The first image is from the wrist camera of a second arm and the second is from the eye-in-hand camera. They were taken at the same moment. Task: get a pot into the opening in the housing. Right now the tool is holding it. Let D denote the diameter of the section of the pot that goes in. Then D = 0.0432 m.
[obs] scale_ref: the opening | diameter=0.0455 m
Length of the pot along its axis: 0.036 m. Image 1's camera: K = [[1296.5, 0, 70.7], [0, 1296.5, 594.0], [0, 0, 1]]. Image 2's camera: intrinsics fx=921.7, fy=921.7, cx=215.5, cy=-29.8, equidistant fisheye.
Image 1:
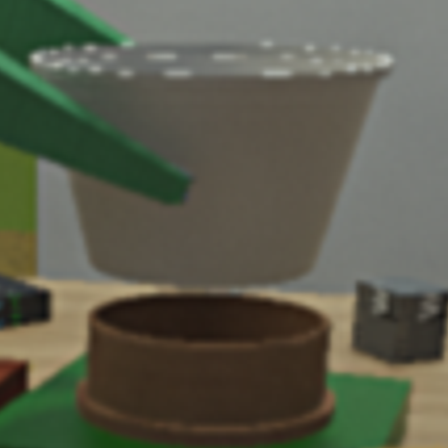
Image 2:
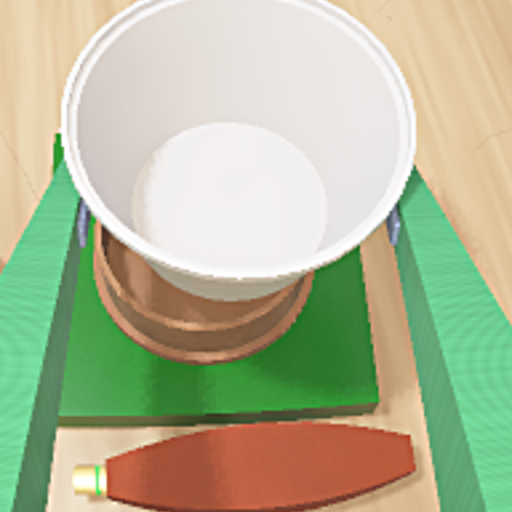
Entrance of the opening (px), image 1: (208, 315)
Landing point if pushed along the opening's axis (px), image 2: (229, 230)
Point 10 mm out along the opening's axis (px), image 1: (211, 264)

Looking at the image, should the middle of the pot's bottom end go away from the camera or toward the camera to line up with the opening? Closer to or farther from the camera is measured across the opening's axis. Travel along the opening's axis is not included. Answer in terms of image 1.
Away

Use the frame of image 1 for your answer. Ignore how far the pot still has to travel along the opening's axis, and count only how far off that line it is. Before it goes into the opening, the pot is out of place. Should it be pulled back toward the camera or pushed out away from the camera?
Pushed out
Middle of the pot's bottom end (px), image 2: (229, 206)
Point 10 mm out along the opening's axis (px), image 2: (202, 207)
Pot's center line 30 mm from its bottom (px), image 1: (208, 94)

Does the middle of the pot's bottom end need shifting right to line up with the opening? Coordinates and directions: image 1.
Yes

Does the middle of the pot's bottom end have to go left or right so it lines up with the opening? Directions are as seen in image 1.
Right
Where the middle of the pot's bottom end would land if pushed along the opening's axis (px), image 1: (198, 321)
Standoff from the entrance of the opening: 12 mm
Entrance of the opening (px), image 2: (203, 228)
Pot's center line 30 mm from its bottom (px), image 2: (238, 131)
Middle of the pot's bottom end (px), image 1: (201, 261)
